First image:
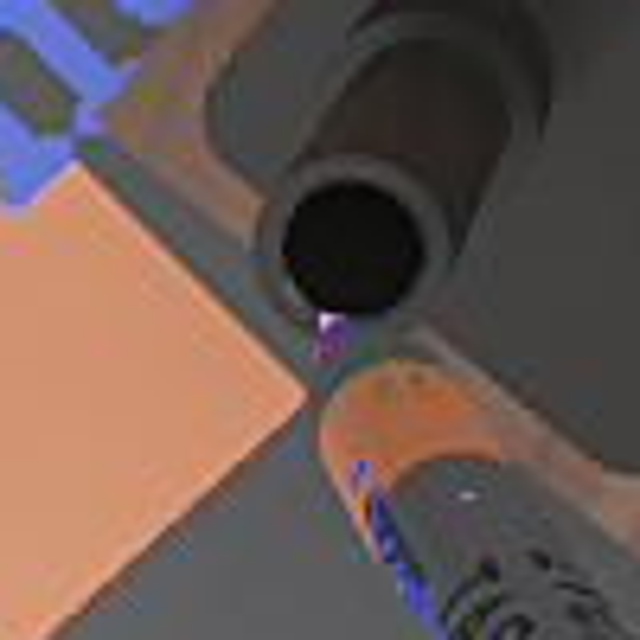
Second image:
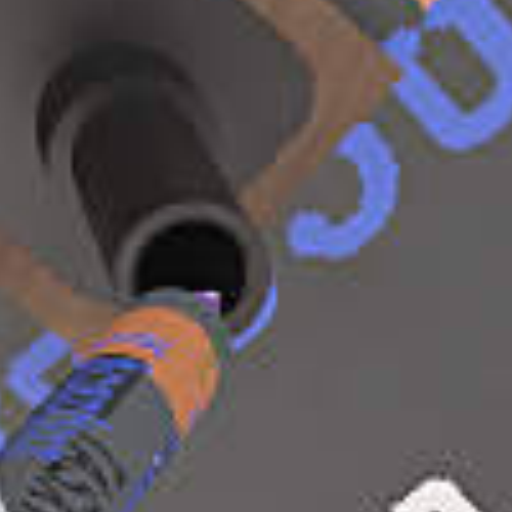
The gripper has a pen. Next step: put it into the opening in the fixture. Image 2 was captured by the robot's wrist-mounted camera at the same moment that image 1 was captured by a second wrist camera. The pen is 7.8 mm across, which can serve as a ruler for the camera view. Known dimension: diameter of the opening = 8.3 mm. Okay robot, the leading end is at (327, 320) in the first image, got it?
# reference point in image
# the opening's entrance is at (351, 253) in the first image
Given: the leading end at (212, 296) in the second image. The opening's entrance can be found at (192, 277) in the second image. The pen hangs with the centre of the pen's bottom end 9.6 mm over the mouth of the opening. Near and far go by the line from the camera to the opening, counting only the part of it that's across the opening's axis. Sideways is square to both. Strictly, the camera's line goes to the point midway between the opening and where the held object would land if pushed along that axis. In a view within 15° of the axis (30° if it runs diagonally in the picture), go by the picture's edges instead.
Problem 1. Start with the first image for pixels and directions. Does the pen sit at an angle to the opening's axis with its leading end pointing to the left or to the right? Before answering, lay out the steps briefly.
Leading end at (327, 320)
30 mm back along its center line: (441, 506)
If it were straight, that would be at (233, 492)
The difference has a component of 189.2 px to the right
At about 21.11 px/mm, that's 189.2 / 21.11 = 9.0 mm
Its tail end leans asin(9.0 / 30) = 17° that way, so its leading end points to the left
=> left

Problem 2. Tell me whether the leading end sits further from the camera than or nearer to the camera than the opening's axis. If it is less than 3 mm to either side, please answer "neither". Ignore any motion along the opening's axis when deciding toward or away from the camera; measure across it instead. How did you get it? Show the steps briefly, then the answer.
The first image: leading end at (327, 320), opening at (351, 253)
The second image: leading end at (212, 296), opening at (192, 277)
Let g be the gap along the axis, d the offset away from the first image's camera, and s the offset to the right in the first image
s ≈ 0.7 mm
In the first image it looks 3.9 mm out along the axis: 0.29 g + 0.96 d - 0.01 s = 3.9
In the second image it looks 1.8 mm out along the axis: 0.31 g - 0.53 d - 0.79 s = 1.8
Solving: g = 9.6 mm, d = 1.2 mm
=> neither
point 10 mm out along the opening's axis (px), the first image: (326, 298)
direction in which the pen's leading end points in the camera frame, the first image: [-0.33, -0.28, 0.90]
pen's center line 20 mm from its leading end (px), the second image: (154, 369)
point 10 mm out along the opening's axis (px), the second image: (211, 317)
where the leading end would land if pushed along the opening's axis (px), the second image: (193, 259)
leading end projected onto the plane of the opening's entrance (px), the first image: (351, 276)
